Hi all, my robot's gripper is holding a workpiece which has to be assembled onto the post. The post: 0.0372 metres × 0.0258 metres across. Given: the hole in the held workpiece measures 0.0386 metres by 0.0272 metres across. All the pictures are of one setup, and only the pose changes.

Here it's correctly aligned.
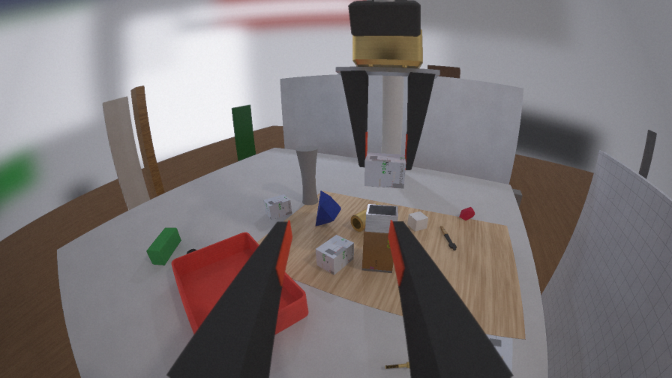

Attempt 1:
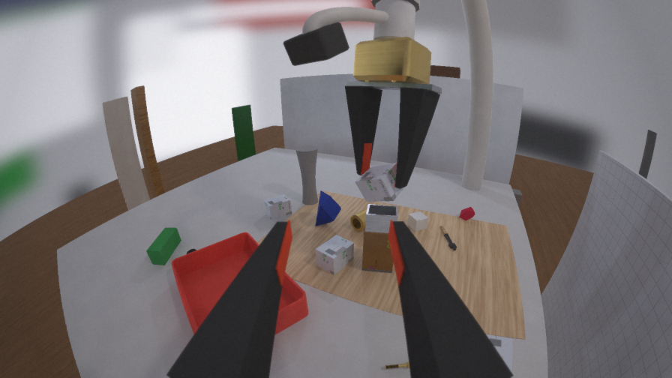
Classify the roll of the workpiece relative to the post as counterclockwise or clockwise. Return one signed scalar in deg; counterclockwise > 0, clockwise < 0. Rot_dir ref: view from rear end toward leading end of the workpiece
-34.6

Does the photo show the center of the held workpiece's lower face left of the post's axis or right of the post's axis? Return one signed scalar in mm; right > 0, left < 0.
3

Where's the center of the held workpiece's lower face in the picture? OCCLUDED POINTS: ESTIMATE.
[386, 193]

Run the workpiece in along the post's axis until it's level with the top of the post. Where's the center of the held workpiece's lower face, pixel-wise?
[385, 209]

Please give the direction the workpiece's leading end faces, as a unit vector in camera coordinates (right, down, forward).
[0.50, 0.81, 0.31]

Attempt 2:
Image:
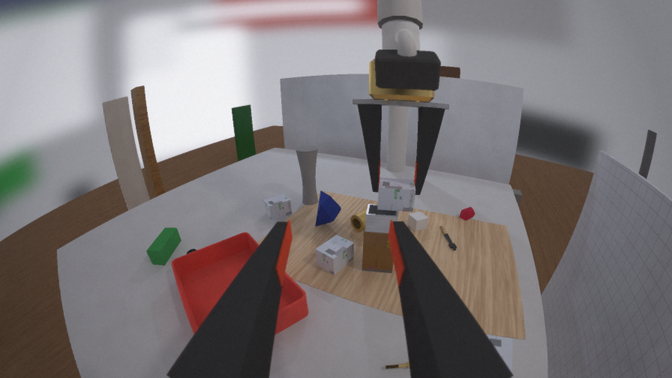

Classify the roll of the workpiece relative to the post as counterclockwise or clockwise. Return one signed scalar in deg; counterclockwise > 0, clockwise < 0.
0.0

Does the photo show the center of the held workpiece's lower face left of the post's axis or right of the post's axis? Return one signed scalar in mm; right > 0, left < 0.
15

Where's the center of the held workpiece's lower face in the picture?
[395, 204]

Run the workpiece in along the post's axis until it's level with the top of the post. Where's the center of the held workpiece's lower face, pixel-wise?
[395, 205]

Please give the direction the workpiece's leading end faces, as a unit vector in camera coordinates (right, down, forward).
[0.02, 0.91, 0.41]

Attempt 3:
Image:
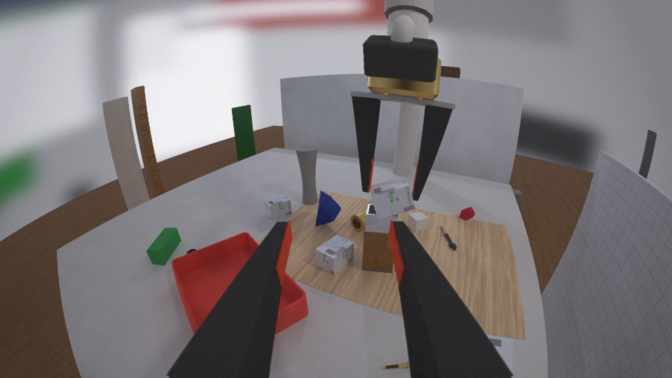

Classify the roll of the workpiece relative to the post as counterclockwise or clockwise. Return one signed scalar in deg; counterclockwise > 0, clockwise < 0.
8.6

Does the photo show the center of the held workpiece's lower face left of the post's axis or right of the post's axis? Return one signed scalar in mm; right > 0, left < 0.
14

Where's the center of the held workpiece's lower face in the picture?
[394, 208]

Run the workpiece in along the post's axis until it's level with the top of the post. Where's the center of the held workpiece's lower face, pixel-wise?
[394, 213]

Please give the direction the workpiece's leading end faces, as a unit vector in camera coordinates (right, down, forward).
[0.32, 0.89, 0.33]

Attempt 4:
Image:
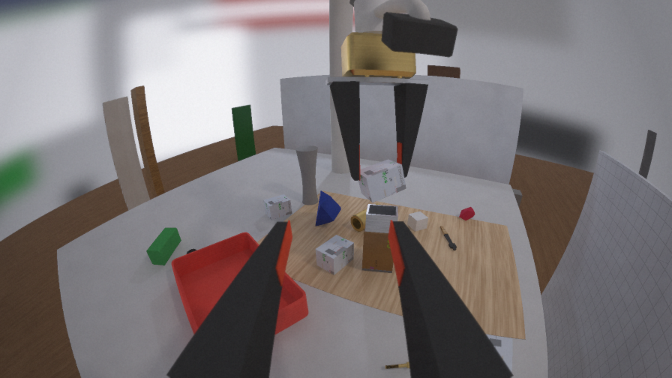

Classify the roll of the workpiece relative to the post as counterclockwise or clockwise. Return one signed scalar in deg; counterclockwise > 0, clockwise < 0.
28.9

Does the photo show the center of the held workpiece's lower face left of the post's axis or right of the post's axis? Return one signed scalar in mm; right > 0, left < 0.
0

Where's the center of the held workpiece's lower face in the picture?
[383, 191]

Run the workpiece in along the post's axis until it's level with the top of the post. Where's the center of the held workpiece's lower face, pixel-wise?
[382, 211]

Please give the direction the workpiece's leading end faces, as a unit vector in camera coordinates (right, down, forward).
[0.27, 0.89, 0.36]
